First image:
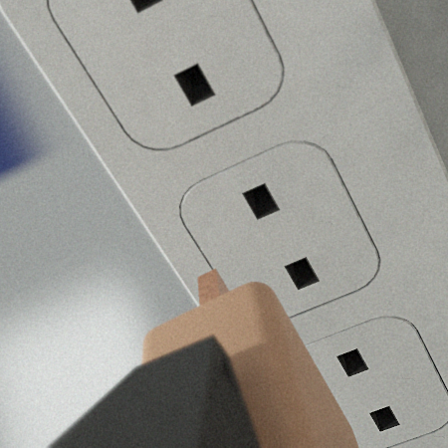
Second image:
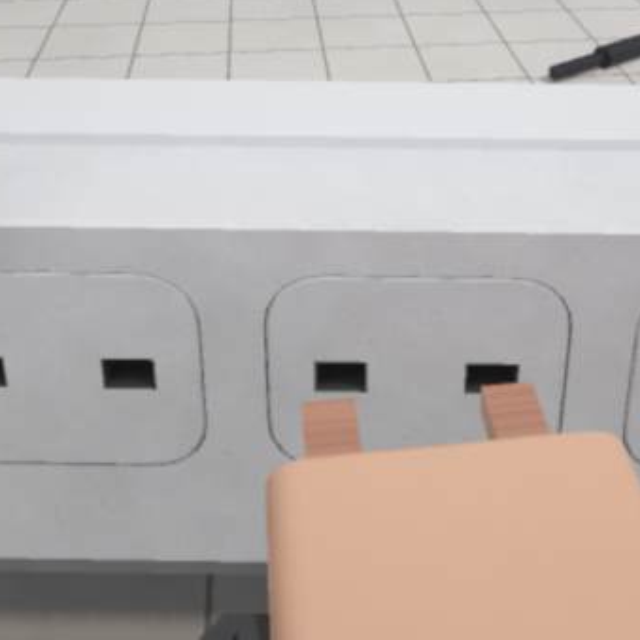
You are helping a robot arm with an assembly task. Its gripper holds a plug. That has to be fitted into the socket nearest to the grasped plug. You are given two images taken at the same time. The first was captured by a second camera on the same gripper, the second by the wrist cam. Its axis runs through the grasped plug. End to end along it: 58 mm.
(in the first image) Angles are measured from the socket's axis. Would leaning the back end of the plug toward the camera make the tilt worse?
Yes
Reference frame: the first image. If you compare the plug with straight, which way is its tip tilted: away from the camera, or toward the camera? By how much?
Away from the camera, 9.0 degrees
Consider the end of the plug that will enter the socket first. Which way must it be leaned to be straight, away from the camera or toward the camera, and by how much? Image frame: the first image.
Toward the camera, 9.0°
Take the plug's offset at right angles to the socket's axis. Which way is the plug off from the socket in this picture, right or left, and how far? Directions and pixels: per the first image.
Left, 12.0 mm
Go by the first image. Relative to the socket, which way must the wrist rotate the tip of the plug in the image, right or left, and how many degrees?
Right, 2.2 degrees
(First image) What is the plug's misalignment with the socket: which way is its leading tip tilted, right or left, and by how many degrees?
Left, 2.2 degrees
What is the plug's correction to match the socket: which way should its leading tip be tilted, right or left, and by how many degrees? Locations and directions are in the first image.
Right, 2.2 degrees
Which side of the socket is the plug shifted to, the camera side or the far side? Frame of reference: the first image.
The far side, 4.4 mm.
